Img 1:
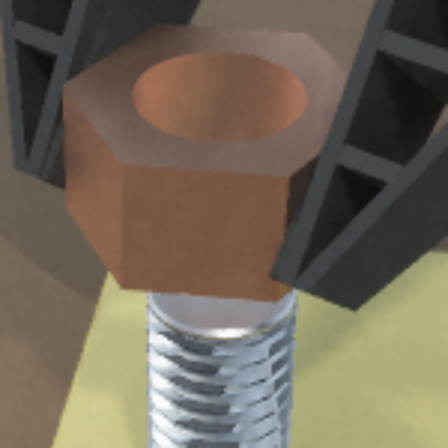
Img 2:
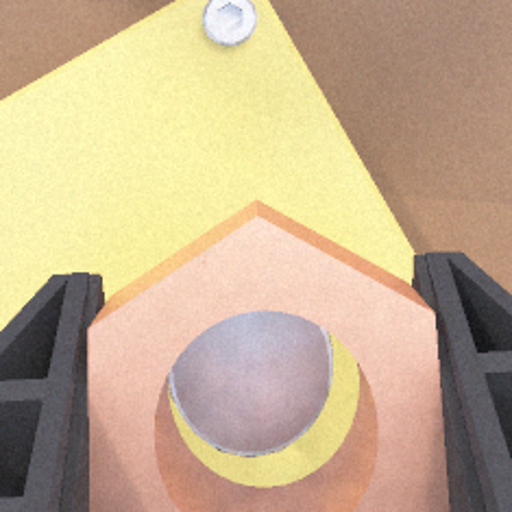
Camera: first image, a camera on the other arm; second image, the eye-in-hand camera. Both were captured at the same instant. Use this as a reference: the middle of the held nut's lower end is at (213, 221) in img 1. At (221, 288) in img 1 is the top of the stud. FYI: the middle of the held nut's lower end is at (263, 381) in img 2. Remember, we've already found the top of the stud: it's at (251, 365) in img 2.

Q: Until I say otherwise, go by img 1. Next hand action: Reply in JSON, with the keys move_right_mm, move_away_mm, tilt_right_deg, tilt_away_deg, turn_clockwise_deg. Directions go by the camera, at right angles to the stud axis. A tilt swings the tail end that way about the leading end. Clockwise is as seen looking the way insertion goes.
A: {"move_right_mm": 1.0, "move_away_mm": 0.0, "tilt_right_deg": -2, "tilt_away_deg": 1, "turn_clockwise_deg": 0}
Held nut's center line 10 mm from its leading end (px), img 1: (217, 130)
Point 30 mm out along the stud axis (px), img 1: (227, 5)
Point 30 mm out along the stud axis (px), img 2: (269, 482)
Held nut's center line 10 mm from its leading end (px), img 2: (265, 416)
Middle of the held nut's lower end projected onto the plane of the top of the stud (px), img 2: (259, 358)
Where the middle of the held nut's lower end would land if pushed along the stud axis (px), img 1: (212, 288)

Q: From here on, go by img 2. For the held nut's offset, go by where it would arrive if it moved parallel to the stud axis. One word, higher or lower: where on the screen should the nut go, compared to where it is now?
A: lower

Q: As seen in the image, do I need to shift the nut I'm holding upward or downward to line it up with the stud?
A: downward
